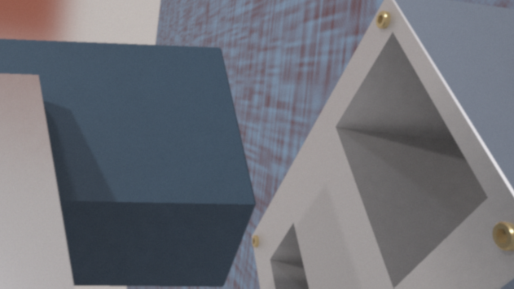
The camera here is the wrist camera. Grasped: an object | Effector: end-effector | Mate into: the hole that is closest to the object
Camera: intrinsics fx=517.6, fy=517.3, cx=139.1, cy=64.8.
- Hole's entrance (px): (393, 153)
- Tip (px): (223, 161)
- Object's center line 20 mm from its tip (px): (143, 159)
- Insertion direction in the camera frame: [0.99, 0.12, 0.09]
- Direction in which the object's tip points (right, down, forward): [1.00, 0.04, 0.07]
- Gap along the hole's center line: 39.9 mm
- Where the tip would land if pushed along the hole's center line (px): (374, 177)
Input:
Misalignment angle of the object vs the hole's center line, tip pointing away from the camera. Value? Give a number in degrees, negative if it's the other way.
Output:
-2
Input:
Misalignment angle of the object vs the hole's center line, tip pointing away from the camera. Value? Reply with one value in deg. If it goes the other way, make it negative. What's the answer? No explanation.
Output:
-2
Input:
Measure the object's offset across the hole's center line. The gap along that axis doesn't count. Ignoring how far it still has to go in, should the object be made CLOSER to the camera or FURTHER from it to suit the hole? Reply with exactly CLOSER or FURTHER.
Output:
CLOSER
